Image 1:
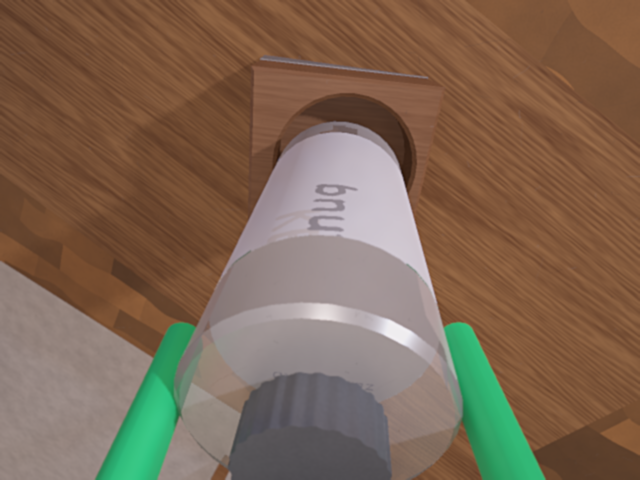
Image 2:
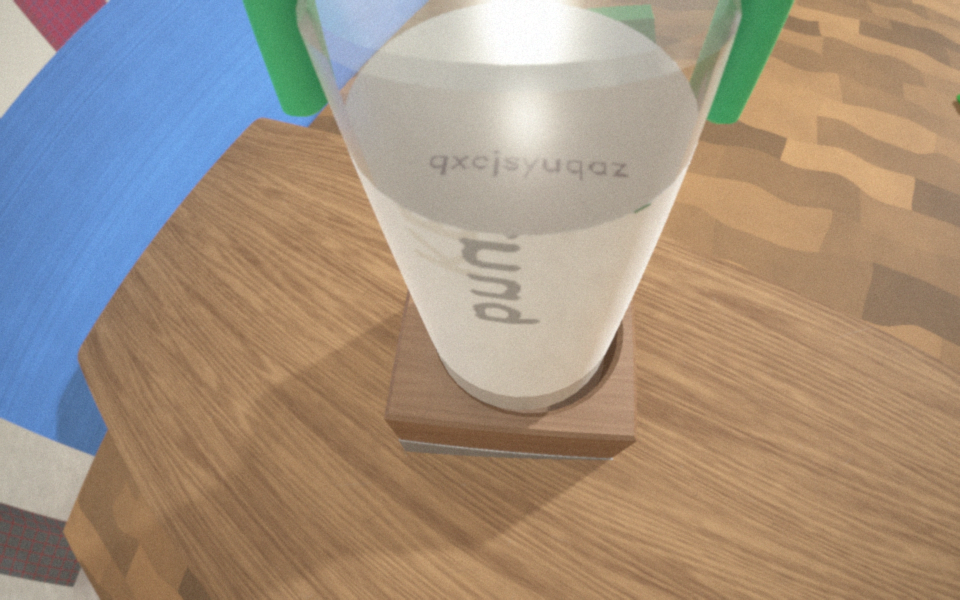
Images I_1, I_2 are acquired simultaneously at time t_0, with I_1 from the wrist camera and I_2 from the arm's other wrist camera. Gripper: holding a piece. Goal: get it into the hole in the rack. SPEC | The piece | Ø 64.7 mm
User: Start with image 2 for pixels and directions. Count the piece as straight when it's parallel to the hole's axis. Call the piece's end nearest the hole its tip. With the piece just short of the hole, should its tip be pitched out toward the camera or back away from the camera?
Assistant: Out toward the camera
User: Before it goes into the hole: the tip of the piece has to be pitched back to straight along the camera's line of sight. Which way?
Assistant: Toward the lens
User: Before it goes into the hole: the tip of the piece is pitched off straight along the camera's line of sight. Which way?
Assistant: Away from the lens
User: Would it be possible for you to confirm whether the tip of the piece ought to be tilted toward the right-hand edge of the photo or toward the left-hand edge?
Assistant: It ought to be tilted toward the left-hand edge.
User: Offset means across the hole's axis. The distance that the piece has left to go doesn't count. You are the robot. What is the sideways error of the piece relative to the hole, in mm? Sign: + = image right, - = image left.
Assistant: -2.6 mm
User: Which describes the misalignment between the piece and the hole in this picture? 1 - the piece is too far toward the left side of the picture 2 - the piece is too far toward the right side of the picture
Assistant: 1
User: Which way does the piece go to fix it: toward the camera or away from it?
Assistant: Away from the camera, 6.1 mm.
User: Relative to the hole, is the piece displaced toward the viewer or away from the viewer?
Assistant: Toward the viewer
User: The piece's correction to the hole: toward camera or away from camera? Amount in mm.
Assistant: Away from camera, 6.1 mm.
